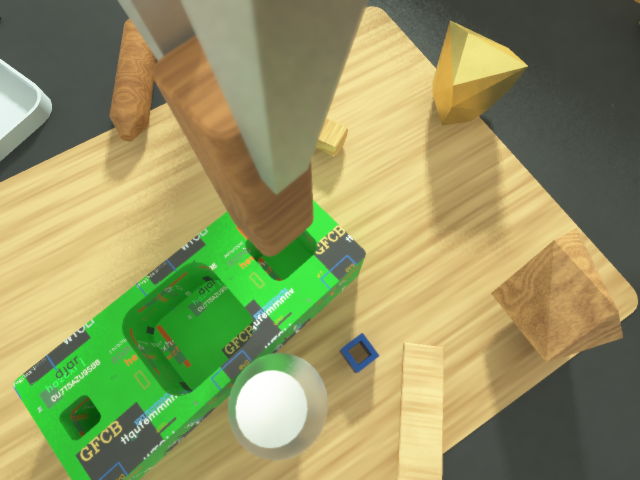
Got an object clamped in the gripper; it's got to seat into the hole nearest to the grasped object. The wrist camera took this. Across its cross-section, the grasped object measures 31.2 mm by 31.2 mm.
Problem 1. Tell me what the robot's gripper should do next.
It's lined up and straight, so slide it straight in.
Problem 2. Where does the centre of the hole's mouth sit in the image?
(281, 245)
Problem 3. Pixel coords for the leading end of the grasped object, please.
(273, 218)
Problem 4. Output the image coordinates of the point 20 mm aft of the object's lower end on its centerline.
(267, 200)
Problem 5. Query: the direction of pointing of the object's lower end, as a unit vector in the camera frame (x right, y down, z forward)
[0.00, 0.33, 0.94]
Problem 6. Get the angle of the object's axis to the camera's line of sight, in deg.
23.6
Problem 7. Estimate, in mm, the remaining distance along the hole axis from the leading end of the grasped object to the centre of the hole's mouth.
41.1 mm
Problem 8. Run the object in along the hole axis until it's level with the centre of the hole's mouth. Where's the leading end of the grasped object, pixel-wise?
(281, 245)
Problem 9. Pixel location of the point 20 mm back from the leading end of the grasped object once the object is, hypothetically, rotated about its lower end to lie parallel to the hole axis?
(267, 200)
